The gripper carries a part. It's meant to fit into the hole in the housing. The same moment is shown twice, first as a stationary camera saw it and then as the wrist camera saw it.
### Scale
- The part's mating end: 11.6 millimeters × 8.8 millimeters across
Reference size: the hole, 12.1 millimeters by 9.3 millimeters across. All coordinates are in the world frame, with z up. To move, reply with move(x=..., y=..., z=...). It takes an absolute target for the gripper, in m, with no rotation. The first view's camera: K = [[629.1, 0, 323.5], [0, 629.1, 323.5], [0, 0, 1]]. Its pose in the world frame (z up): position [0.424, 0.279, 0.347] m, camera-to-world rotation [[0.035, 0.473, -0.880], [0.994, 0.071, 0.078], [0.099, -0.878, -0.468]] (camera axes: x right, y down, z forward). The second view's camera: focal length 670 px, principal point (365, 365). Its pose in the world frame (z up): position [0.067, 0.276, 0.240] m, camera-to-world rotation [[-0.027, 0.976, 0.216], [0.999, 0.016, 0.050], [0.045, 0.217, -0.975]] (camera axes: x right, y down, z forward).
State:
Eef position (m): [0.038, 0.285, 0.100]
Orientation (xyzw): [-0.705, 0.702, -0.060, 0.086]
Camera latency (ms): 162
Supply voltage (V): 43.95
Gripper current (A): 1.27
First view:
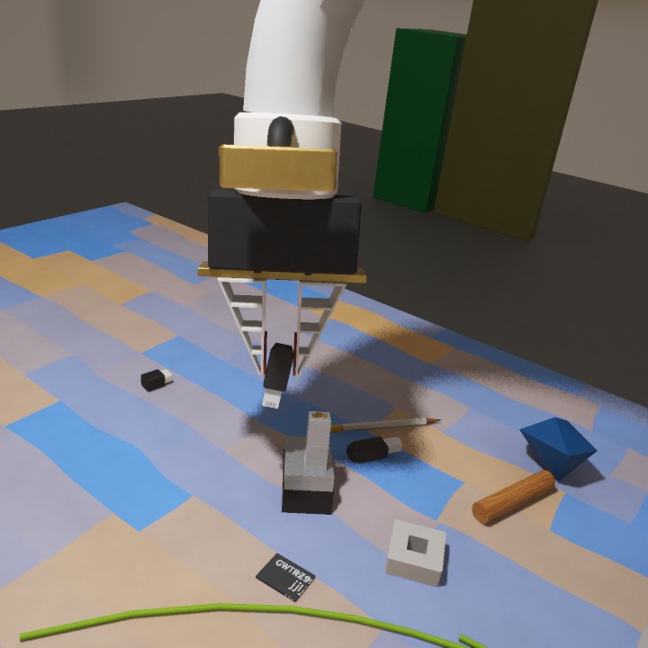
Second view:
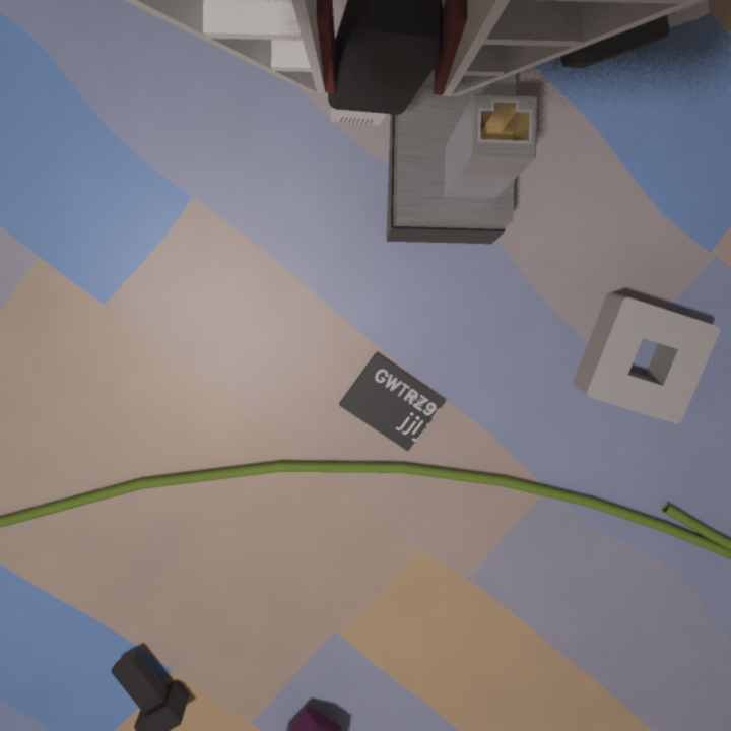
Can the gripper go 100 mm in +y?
move(x=0.038, y=0.385, z=0.100)
